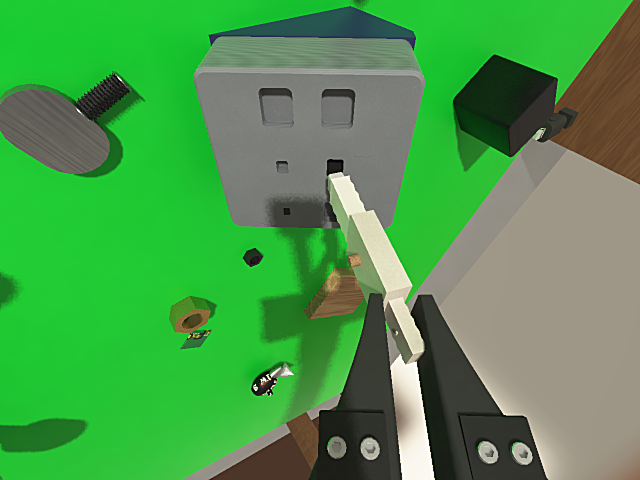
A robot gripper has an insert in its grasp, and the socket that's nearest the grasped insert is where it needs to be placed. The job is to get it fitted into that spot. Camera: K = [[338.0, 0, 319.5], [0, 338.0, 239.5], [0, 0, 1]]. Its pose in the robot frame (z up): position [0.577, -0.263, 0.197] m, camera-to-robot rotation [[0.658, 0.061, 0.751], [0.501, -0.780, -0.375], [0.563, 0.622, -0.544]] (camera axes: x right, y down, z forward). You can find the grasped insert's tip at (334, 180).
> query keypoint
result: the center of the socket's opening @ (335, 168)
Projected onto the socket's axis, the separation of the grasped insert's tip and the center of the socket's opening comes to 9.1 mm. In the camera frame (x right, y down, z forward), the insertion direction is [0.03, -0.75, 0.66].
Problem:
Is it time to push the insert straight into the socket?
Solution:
Not yet. Tilt the insert's rear end 18° to the left and 6° toward the viewer, pivoting on its tip. Then push it straight in.
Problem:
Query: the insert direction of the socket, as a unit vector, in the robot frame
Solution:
[0.47, 0.35, -0.81]
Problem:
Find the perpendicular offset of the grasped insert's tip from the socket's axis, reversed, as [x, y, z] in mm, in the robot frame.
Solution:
[0.0, 0.2, 0.1]
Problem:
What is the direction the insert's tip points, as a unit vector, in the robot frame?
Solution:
[0.19, 0.25, -0.95]
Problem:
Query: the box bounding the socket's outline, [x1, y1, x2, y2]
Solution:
[326, 159, 343, 177]
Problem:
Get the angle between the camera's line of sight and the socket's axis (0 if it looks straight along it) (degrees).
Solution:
37°
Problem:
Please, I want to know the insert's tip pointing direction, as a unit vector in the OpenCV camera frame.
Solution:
[-0.28, -0.77, 0.57]
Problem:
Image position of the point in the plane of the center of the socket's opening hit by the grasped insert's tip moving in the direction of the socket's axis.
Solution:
(334, 168)
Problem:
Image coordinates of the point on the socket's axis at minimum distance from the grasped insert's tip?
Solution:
(335, 180)
